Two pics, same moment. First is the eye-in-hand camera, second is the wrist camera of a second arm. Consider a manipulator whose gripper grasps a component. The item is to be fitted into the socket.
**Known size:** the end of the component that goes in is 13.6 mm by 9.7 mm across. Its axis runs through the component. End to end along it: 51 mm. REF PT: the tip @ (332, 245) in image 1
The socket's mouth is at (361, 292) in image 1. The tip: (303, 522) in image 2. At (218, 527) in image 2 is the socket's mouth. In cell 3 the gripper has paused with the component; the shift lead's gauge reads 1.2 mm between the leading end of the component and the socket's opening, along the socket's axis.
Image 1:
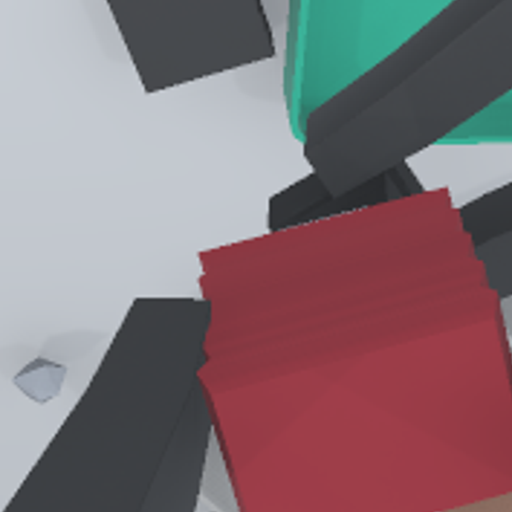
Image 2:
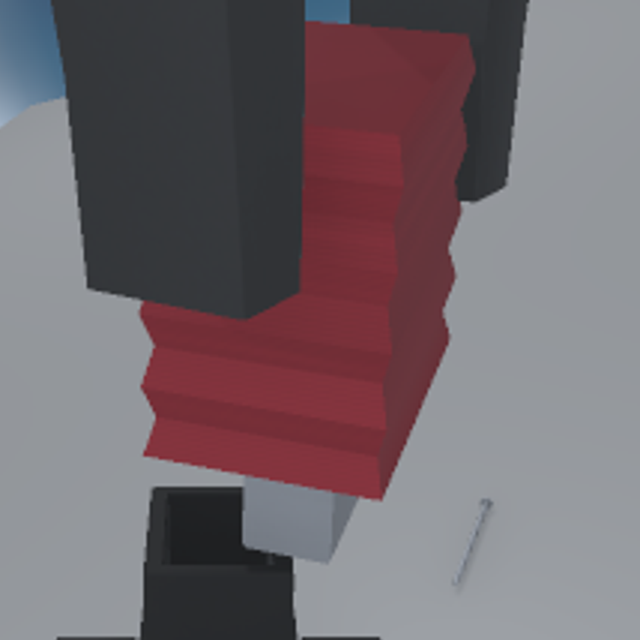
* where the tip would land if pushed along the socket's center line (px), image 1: (332, 242)
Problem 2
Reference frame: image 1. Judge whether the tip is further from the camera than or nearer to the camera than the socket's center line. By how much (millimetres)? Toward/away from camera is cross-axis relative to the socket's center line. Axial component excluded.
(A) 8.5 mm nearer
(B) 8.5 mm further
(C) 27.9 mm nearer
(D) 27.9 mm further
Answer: A
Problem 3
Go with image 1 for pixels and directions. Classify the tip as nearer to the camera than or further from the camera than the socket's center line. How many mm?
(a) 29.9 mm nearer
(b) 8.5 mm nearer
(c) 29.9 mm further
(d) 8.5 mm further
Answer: b
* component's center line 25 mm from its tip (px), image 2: (310, 318)
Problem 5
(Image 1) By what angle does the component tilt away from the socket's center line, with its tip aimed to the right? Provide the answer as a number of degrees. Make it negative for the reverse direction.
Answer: -5
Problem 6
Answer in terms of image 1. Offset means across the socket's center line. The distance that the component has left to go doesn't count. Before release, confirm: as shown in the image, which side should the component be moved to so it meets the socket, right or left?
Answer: Right
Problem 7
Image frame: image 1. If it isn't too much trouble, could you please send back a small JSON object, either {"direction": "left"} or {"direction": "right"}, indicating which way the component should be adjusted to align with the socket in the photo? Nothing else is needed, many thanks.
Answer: {"direction": "right"}
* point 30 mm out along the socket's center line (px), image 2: (218, 269)
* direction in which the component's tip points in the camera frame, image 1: [-0.12, -0.27, 0.96]
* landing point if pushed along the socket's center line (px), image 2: (303, 531)
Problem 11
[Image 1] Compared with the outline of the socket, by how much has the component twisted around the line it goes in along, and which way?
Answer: Clockwise, 19°.
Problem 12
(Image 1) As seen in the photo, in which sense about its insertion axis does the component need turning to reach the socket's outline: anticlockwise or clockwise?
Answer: anticlockwise
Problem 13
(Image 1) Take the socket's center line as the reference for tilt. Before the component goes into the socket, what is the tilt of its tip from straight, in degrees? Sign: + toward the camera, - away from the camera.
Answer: -3°
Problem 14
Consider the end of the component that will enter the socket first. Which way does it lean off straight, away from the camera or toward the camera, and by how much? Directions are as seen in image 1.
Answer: Away from the camera, 3°
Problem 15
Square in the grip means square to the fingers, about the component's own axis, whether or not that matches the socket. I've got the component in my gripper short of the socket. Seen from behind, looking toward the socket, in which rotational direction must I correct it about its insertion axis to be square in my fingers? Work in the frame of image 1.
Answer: Clockwise
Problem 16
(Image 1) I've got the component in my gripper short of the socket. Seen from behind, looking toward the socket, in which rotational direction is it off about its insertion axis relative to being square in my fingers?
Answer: Counter-clockwise
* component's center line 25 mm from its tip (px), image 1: (351, 328)
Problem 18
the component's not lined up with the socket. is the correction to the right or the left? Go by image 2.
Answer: to the left
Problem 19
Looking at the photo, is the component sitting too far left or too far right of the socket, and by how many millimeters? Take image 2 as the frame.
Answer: Too far right, 9.4 mm
